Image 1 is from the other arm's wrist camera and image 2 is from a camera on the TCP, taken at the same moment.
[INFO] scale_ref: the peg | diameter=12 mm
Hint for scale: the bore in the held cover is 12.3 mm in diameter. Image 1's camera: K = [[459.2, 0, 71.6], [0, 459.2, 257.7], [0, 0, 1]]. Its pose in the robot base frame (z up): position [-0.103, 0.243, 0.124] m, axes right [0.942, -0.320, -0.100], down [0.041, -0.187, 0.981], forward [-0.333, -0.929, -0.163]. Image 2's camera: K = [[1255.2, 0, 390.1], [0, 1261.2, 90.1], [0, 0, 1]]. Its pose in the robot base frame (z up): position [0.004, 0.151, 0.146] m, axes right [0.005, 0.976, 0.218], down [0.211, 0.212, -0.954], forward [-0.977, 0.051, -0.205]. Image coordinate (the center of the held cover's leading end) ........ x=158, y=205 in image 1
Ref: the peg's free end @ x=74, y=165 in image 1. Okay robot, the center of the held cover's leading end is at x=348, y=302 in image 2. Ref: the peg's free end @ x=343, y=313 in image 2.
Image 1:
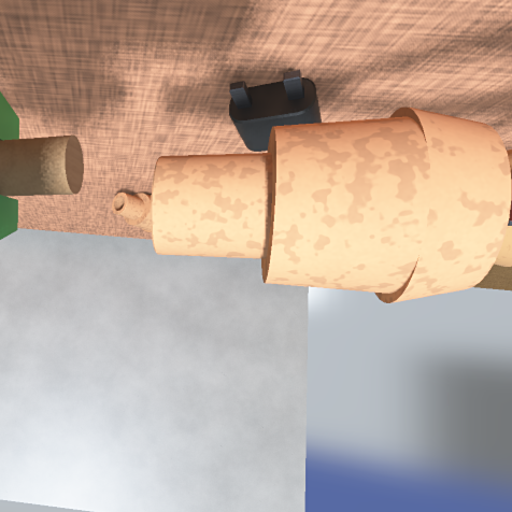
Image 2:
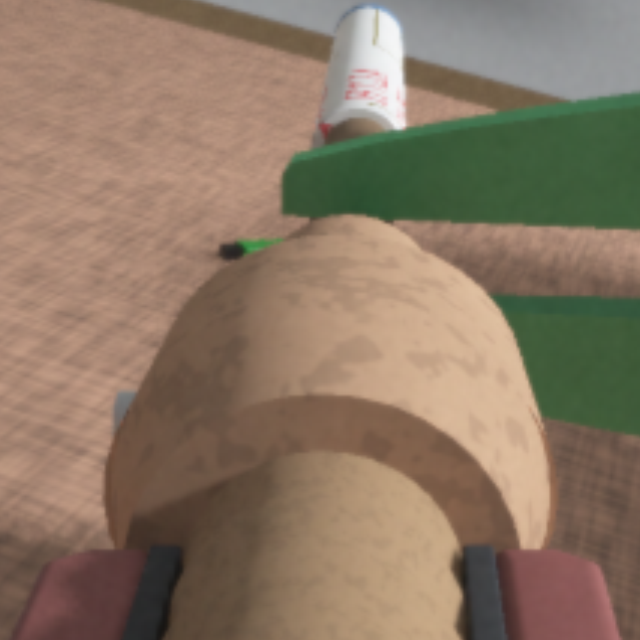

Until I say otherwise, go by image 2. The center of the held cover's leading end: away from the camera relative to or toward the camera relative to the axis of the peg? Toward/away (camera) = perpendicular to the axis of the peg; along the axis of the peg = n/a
toward
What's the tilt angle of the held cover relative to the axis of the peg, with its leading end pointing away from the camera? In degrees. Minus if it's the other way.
1
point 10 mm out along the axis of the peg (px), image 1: x=122, y=162
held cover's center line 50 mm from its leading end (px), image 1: x=479, y=207
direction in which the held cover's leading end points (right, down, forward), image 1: [-0.94, -0.04, 0.33]
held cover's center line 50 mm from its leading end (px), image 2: x=321, y=599
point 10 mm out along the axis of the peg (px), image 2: x=340, y=350
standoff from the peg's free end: 18 mm
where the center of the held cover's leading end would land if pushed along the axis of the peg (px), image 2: x=353, y=241
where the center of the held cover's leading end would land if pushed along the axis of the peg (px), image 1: x=72, y=207
